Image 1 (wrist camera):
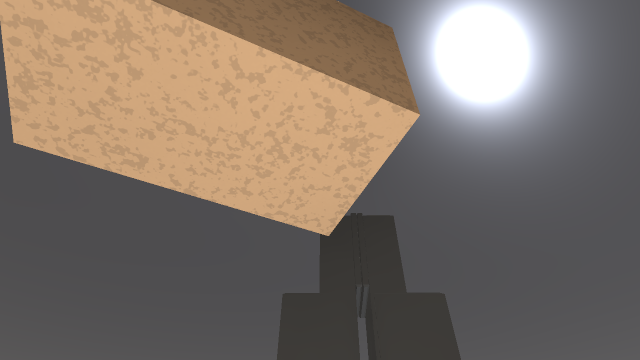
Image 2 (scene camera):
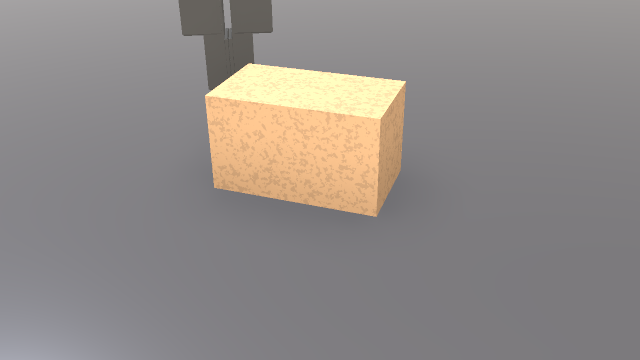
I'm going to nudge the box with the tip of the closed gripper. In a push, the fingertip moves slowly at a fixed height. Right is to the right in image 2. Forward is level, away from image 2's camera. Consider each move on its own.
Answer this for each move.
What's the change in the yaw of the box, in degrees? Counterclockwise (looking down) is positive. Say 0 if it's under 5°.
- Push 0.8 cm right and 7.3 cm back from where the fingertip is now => 50
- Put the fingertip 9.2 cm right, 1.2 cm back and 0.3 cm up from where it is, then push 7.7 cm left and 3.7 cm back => 31
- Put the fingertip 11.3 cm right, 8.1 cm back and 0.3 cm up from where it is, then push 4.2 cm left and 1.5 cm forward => 0
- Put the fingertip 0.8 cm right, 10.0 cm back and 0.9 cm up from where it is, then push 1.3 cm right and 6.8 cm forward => -51
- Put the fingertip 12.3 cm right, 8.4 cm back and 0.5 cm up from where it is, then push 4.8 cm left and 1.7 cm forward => 0
